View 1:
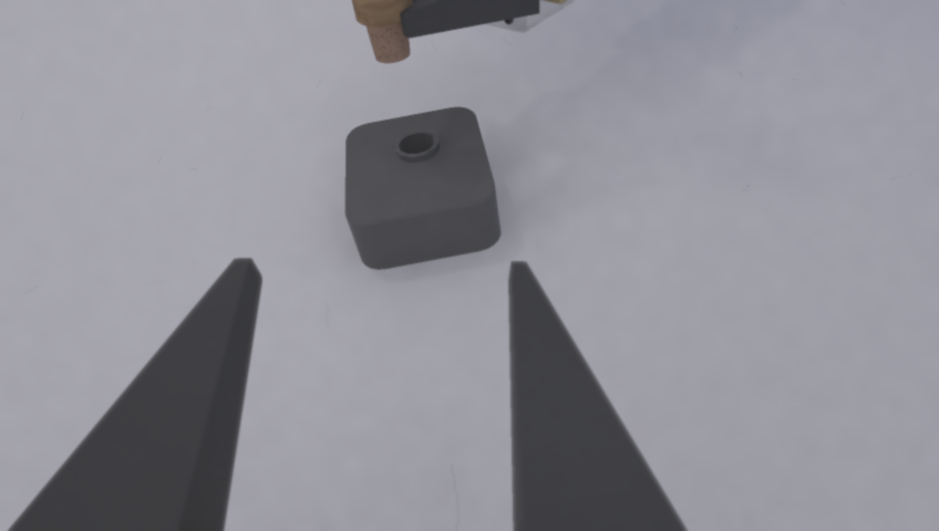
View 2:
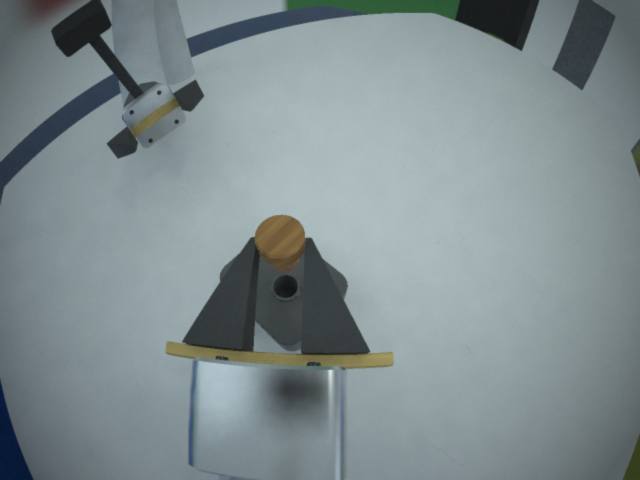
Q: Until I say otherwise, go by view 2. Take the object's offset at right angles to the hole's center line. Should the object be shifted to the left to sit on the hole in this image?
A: Yes
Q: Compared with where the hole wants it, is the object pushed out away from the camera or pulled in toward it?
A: Pulled in
